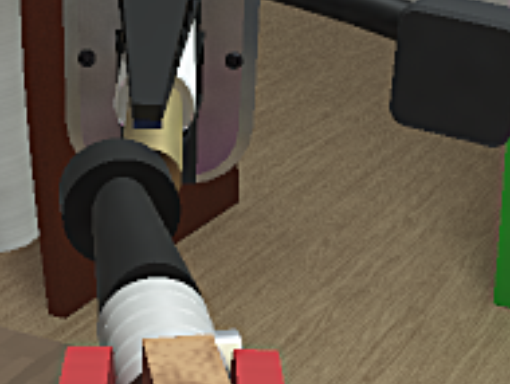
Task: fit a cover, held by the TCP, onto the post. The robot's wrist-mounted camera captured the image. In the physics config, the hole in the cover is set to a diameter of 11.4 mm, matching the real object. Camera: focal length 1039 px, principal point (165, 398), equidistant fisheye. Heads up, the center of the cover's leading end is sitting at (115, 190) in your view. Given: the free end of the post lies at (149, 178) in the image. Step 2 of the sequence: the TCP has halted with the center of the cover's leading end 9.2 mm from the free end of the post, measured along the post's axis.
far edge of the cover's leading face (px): (110, 240)
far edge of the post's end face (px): (146, 206)
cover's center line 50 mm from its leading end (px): (164, 367)
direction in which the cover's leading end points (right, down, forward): [-0.15, -0.58, 0.80]
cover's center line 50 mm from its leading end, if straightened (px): (89, 373)
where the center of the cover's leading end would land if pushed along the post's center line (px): (118, 166)

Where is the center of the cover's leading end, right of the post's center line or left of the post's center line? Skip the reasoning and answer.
left

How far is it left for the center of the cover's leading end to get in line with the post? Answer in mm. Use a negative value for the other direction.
-5.2
